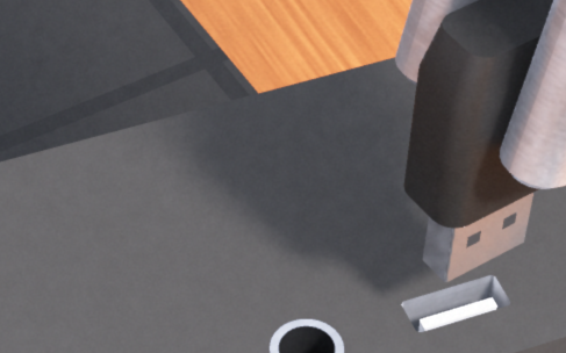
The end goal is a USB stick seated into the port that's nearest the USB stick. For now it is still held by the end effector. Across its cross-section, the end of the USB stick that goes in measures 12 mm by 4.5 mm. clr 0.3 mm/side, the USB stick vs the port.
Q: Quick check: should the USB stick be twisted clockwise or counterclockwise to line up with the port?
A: clockwise
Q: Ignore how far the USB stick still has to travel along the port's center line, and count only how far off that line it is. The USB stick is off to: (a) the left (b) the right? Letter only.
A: b
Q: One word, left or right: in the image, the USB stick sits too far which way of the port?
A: right
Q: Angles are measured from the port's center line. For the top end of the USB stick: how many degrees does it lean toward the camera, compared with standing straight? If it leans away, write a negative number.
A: -3°
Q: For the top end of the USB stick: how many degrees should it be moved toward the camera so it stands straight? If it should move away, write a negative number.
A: +3°
